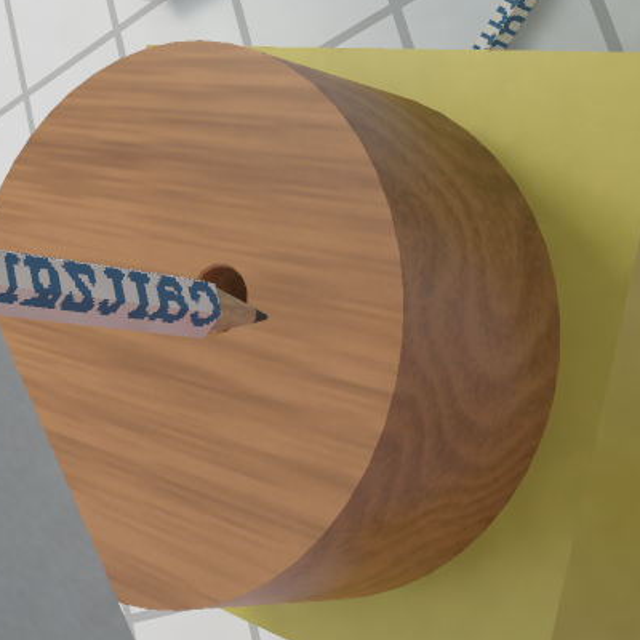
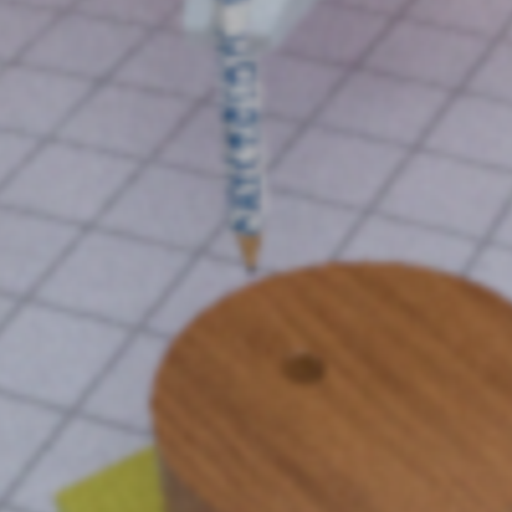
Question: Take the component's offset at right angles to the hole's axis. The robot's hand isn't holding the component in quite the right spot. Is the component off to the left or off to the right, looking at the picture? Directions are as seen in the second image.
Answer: It's off to the left.
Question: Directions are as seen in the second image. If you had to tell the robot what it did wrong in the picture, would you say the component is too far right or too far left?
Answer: I'd say it's too far left.
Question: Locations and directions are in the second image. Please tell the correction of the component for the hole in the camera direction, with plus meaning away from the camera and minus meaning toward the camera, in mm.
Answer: -14.1 mm
